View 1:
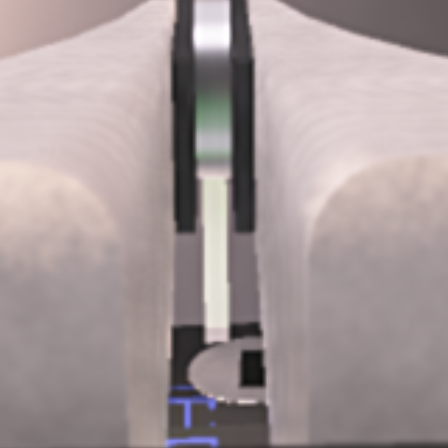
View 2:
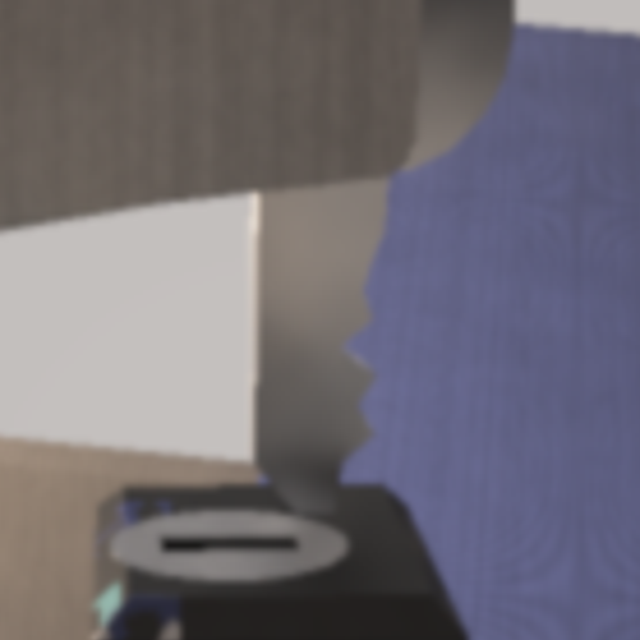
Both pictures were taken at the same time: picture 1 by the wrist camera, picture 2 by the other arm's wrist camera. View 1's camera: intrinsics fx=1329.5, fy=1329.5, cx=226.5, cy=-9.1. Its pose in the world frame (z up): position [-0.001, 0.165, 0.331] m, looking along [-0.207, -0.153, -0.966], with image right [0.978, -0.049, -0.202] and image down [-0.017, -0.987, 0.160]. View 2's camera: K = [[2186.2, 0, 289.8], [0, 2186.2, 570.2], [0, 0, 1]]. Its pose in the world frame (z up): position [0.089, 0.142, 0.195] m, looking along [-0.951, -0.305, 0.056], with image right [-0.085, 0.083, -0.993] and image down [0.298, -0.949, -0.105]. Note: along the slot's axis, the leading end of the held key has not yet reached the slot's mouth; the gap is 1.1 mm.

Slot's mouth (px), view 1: [253, 368]
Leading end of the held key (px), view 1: [217, 337]
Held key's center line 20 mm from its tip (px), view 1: [214, 157]
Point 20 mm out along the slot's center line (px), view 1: [241, 184]
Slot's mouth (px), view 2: [229, 544]
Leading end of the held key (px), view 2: [312, 506]
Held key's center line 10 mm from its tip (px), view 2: [316, 337]
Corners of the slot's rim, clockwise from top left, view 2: [159, 538], [296, 536], [300, 551], [160, 552]
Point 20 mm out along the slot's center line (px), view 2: [229, 183]
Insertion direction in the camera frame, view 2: [-0.01, 0.95, 0.30]
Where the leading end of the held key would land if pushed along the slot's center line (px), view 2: [312, 524]
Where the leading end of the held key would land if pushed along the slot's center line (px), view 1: [217, 346]
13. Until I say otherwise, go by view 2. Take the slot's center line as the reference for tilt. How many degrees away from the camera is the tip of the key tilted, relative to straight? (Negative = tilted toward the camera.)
3°
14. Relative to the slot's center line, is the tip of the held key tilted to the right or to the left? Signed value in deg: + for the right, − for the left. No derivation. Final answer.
-1
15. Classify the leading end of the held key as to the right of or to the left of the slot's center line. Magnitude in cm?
0.47 cm right
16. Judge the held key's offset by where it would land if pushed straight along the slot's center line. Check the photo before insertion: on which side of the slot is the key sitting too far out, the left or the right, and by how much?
The right, 4.7 mm
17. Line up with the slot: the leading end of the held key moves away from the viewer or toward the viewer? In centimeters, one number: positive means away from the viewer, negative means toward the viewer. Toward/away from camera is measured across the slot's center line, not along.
-0.42
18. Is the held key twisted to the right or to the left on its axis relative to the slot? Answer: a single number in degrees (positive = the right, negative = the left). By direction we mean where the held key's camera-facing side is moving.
+3
